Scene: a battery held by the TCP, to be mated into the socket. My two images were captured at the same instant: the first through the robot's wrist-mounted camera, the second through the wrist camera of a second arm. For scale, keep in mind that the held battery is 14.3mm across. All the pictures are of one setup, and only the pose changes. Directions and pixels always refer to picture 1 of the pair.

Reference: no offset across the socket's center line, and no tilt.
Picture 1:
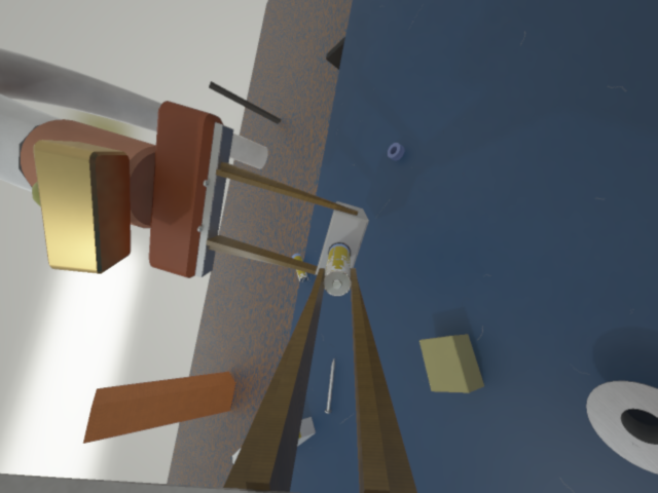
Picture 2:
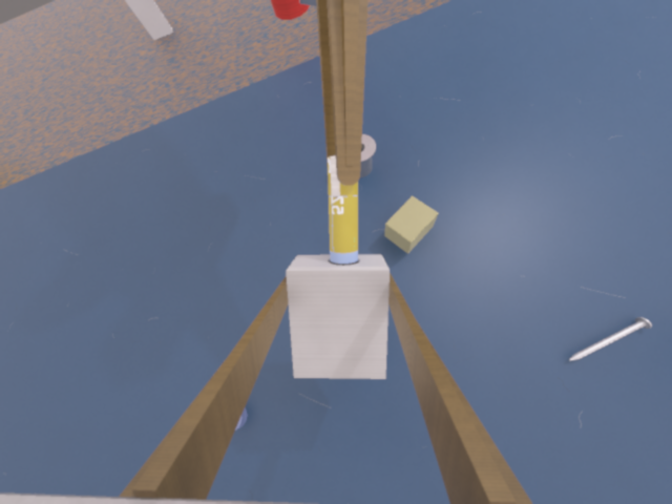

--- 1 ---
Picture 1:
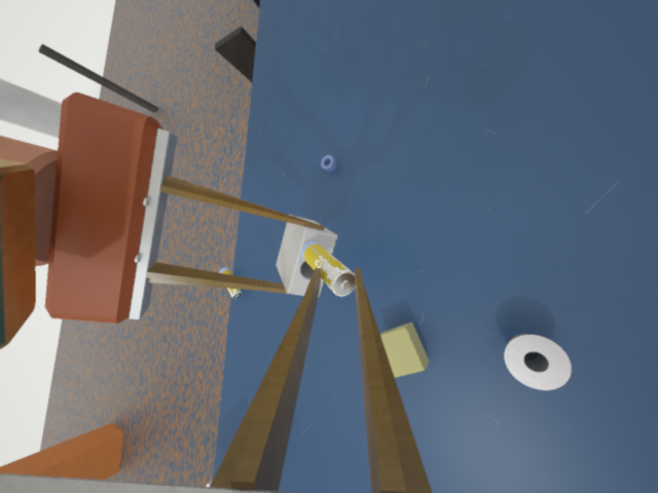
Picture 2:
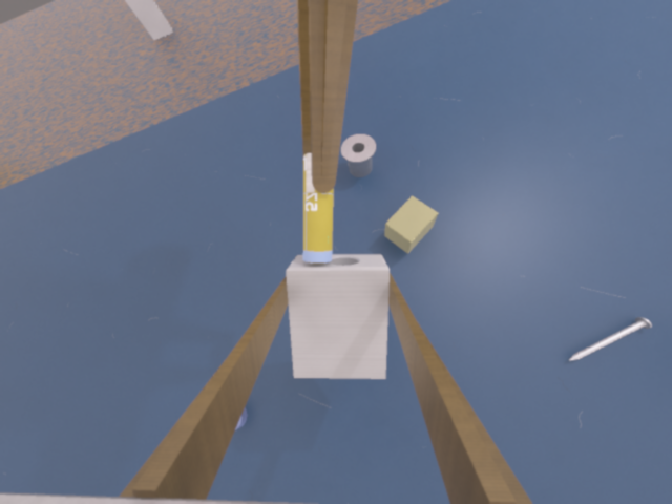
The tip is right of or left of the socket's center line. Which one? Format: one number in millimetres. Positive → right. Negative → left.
-0.6
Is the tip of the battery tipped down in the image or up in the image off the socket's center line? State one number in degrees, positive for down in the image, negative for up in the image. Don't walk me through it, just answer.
-4
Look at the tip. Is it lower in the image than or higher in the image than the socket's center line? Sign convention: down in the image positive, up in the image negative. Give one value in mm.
-13.9
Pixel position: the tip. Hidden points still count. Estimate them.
(310, 251)
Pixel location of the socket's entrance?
(311, 269)
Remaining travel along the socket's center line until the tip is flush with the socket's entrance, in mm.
1.3 mm

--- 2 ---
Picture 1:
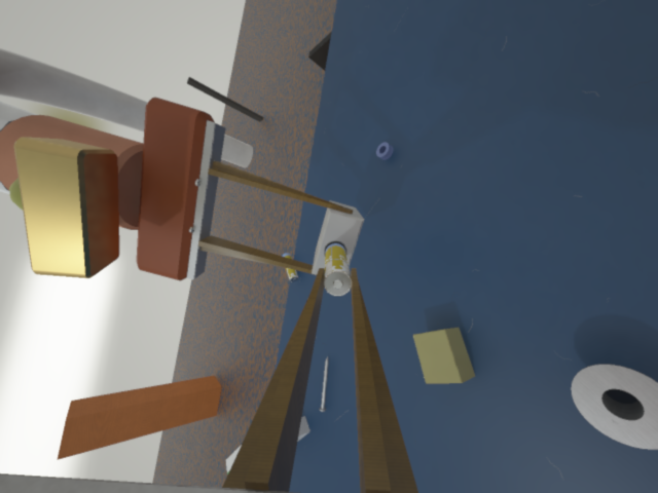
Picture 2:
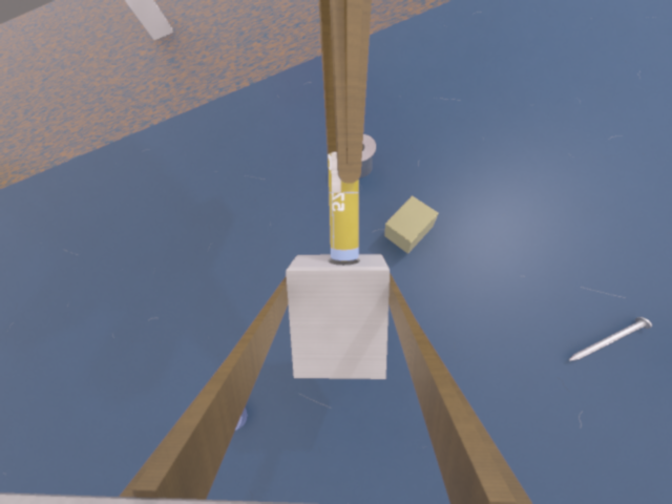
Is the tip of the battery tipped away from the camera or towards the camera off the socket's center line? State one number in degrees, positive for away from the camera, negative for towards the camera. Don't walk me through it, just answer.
0
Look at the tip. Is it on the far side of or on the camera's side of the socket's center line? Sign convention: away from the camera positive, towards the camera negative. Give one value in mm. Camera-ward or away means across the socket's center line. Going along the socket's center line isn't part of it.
0.4
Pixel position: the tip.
(335, 253)
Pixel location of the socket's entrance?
(335, 251)
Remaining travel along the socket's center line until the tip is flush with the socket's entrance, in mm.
1.7 mm

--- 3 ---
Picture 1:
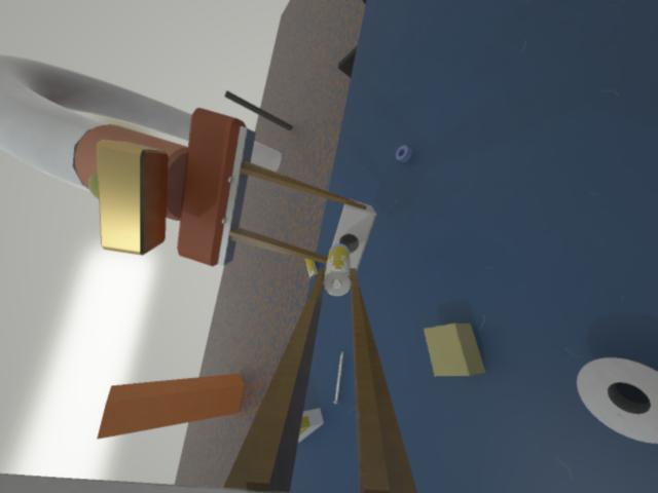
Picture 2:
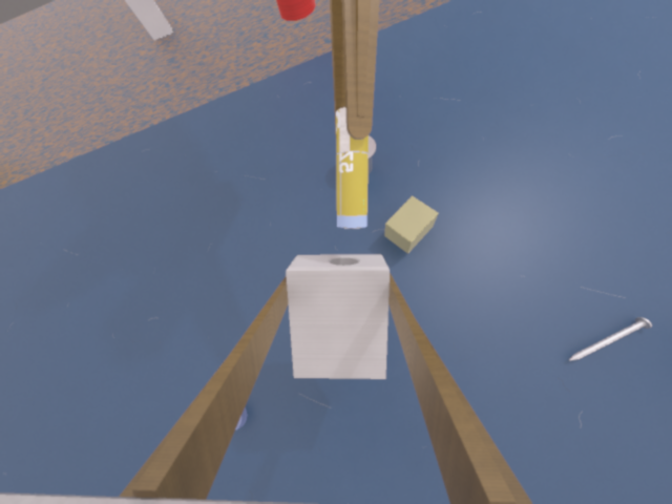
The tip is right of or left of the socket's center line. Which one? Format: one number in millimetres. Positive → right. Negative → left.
-6.3
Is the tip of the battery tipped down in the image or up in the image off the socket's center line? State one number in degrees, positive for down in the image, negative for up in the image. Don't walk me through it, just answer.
-1
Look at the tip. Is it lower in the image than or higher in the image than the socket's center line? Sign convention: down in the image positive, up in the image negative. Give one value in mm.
2.4
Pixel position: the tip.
(339, 253)
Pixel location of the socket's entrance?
(349, 243)
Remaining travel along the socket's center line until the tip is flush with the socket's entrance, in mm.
18.3 mm

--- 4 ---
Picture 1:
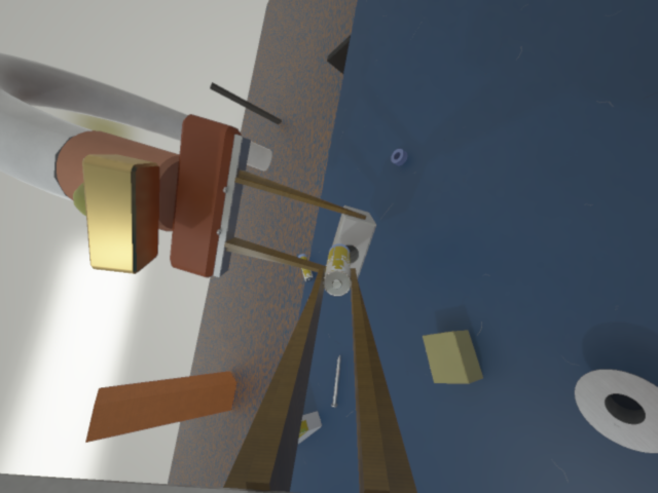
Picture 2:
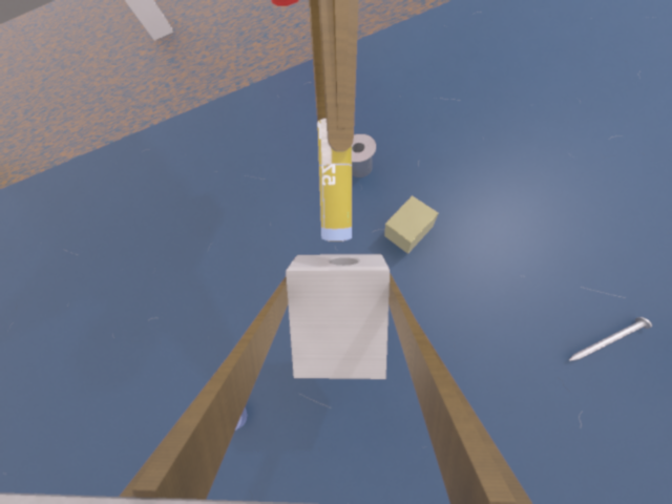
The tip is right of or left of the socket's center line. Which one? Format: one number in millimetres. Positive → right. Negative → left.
-7.0
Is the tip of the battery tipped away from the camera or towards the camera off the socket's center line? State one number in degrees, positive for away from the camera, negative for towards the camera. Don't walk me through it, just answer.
0
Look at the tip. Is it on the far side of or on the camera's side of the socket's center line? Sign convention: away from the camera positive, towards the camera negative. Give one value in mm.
-5.3
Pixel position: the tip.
(339, 253)
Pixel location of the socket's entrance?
(348, 254)
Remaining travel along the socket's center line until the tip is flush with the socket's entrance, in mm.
13.4 mm

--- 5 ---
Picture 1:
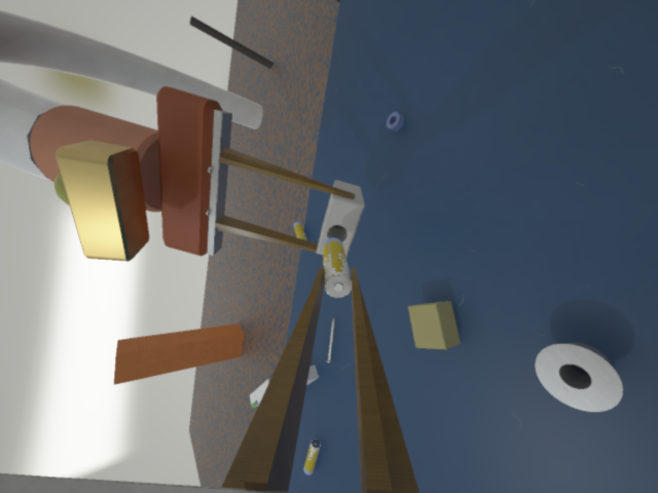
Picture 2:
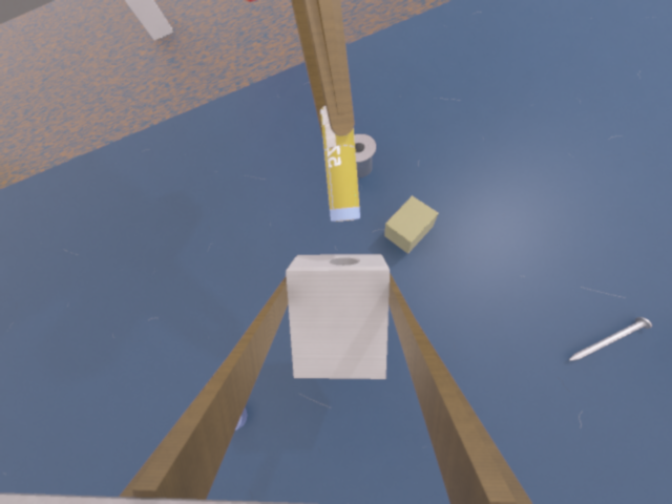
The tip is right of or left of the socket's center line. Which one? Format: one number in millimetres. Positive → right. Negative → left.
-2.6
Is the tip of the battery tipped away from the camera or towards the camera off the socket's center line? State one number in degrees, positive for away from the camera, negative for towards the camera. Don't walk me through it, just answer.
3
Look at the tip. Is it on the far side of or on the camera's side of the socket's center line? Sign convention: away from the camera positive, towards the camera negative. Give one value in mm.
0.5
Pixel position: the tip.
(332, 247)
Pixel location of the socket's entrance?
(337, 234)
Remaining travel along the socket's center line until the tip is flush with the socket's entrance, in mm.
21.2 mm
